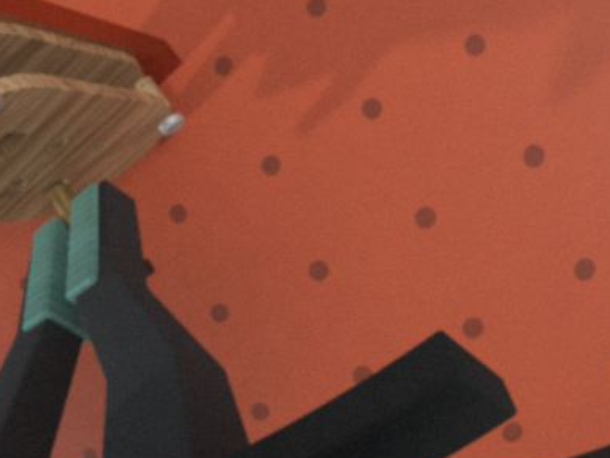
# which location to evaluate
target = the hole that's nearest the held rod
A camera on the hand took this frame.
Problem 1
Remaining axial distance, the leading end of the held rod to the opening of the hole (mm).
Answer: 0.9 mm
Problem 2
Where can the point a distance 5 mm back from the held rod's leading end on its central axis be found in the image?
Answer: [67, 206]
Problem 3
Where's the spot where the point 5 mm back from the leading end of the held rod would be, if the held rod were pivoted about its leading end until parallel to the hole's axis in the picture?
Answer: [67, 206]
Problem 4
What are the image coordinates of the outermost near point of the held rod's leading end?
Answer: [55, 186]
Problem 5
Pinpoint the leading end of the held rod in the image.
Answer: [57, 189]
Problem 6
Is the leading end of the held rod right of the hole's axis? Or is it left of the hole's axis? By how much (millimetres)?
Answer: right, 0.5 mm
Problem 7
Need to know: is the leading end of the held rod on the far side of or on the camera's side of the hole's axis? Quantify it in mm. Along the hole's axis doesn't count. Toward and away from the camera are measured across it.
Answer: camera's side, 0.1 mm
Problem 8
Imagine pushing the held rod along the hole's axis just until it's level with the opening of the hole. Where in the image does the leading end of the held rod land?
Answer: [56, 186]
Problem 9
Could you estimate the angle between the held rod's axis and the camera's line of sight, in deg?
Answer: 71°
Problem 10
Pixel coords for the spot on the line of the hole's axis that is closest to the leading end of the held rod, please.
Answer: [55, 190]
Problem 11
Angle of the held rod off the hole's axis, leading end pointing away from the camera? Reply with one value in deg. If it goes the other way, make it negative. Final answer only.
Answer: 0
